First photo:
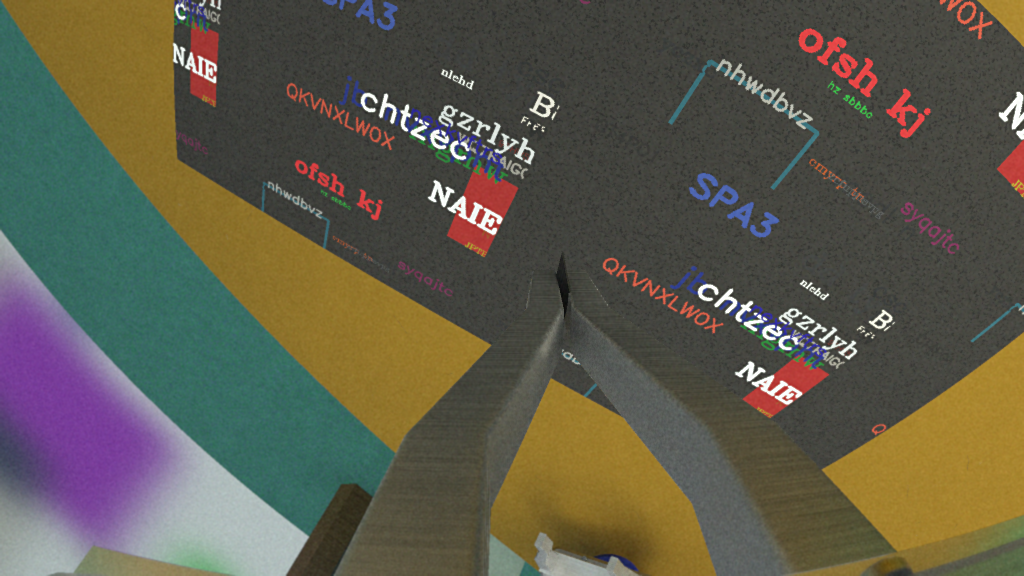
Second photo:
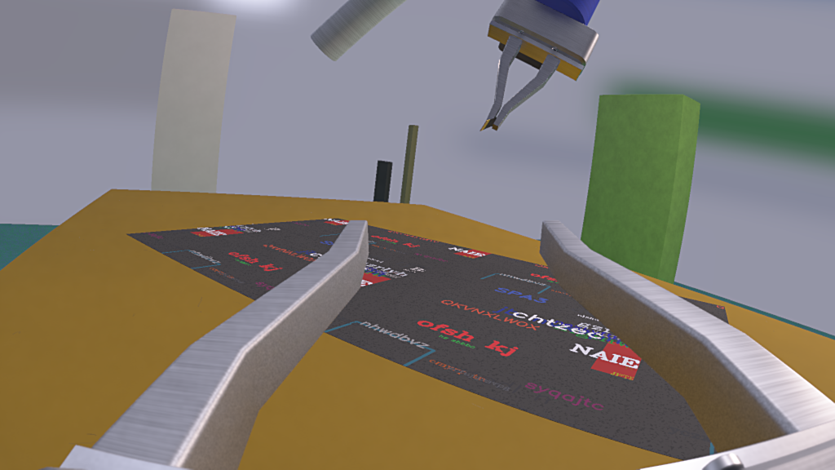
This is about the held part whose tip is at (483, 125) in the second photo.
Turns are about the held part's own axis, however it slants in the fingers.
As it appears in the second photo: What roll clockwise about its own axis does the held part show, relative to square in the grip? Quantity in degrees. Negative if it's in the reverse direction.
+6

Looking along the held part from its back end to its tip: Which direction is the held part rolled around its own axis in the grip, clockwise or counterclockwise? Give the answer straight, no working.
Counterclockwise

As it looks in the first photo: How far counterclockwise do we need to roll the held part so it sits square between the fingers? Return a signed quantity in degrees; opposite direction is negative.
-6
